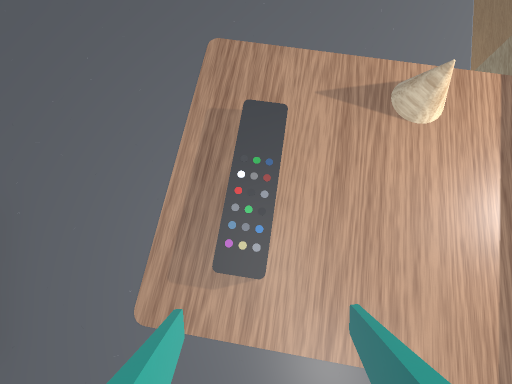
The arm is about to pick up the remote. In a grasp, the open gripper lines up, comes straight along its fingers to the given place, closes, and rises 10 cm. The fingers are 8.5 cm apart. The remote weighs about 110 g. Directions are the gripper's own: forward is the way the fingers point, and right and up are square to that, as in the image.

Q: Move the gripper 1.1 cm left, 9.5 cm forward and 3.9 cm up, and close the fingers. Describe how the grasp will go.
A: The fingers miss it, and close on air.

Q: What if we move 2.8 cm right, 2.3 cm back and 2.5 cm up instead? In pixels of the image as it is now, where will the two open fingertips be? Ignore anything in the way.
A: [233, 299] and [436, 293]

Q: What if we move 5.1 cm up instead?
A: [177, 225] and [351, 220]

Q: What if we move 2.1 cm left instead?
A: [143, 323] and [308, 319]

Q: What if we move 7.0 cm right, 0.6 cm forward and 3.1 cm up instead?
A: [318, 256] and [481, 252]

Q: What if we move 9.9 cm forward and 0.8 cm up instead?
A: [212, 244] and [310, 241]

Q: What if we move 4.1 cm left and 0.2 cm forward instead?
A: [106, 322] and [270, 317]

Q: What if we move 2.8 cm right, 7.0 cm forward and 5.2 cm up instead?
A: [241, 199] and [355, 195]

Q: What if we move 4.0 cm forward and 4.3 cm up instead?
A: [195, 221] and [328, 217]
